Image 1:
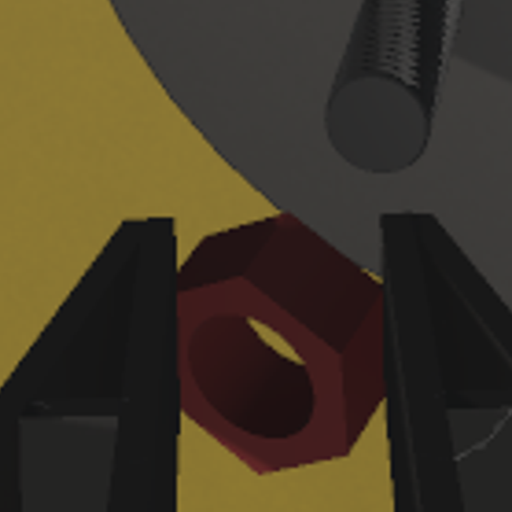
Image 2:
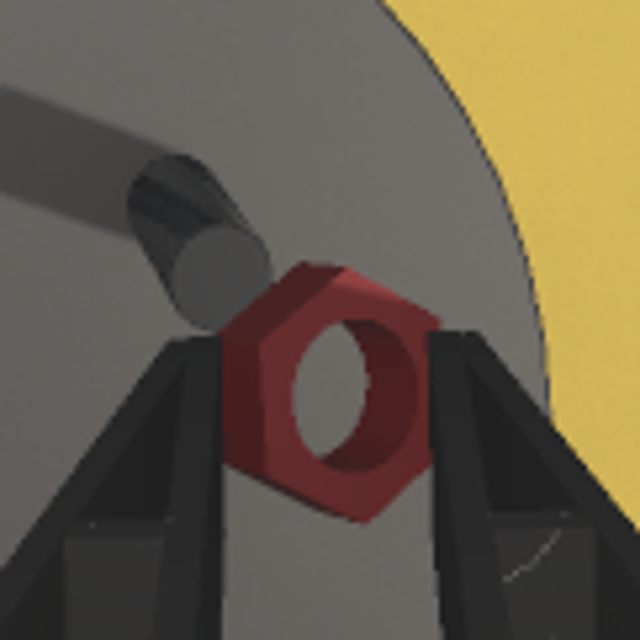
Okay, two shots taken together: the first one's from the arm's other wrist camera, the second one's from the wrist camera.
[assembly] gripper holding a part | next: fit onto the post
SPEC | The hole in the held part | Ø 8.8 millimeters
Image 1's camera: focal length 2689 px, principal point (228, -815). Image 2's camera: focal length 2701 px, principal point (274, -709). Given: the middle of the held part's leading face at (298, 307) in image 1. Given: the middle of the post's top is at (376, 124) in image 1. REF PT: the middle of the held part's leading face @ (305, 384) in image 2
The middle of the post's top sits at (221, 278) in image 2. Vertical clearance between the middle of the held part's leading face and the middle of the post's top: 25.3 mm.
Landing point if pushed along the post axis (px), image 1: (359, 121)
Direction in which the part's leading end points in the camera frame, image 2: [-0.45, 0.25, 0.86]
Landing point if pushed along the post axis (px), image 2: (238, 279)
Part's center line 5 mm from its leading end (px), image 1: (263, 357)
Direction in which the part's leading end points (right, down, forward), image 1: [0.46, -0.28, 0.84]
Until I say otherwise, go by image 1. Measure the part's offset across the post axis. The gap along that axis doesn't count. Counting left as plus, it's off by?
1.3 mm
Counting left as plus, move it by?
-1.3 mm
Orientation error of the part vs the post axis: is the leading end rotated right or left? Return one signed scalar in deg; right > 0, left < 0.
13
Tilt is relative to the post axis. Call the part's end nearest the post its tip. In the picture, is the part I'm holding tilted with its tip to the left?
No
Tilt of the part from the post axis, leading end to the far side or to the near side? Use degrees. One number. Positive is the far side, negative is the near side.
-14
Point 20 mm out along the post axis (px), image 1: (332, 268)
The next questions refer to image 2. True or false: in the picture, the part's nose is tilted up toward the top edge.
False
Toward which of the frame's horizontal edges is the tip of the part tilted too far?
Toward the bottom edge
